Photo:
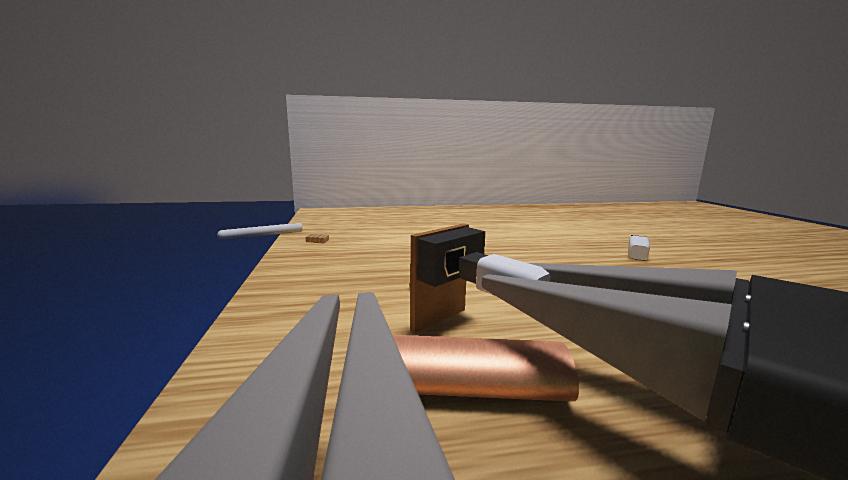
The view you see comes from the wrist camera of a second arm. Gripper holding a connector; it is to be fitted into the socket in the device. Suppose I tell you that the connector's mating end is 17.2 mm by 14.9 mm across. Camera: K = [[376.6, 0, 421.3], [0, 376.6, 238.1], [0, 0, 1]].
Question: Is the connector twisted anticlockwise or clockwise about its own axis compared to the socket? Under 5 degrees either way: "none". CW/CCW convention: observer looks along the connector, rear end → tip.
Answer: none
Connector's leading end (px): x=467, y=265
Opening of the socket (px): x=454, y=261
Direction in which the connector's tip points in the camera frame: [-0.69, -0.20, 0.70]
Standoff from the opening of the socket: 11 mm
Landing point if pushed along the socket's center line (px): x=454, y=261
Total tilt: 0 degrees
